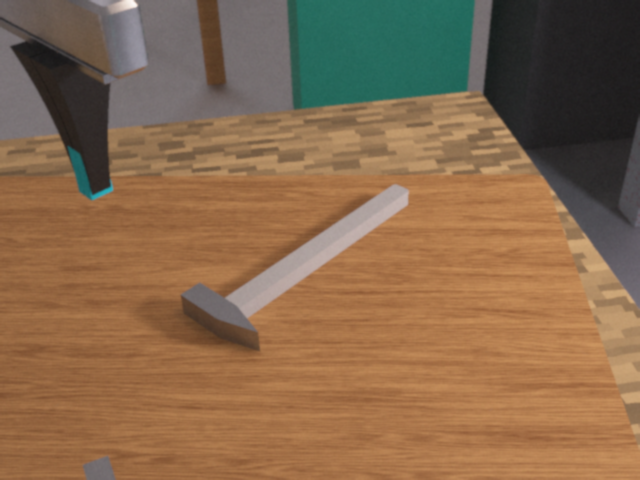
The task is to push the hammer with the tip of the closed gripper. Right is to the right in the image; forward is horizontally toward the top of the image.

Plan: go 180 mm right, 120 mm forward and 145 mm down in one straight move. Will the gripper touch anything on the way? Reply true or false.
false
